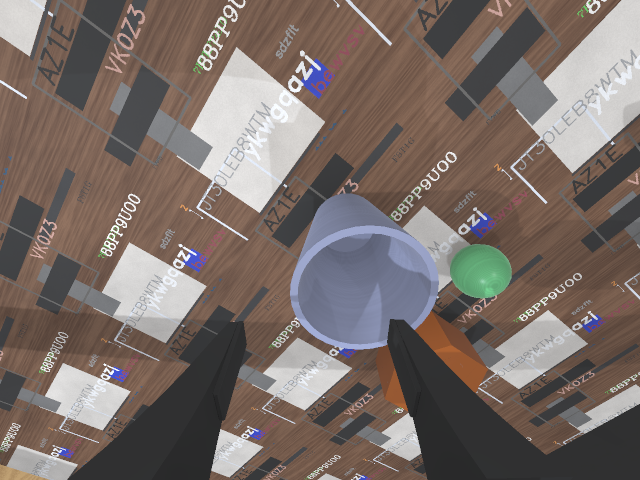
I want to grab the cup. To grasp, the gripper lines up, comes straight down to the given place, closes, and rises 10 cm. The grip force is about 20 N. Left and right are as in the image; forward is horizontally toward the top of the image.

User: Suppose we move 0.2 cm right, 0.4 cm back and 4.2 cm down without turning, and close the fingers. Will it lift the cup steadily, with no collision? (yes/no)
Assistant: yes

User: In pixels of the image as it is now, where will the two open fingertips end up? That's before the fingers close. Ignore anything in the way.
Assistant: (267, 282) and (373, 280)

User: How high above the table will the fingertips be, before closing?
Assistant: 6.3 cm

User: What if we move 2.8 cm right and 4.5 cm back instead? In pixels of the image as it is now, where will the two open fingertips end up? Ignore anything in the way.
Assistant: (316, 406) and (438, 403)

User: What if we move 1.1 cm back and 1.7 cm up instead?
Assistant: (238, 390) and (396, 387)

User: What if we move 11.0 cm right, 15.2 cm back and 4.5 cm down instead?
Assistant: (422, 440) and (495, 439)
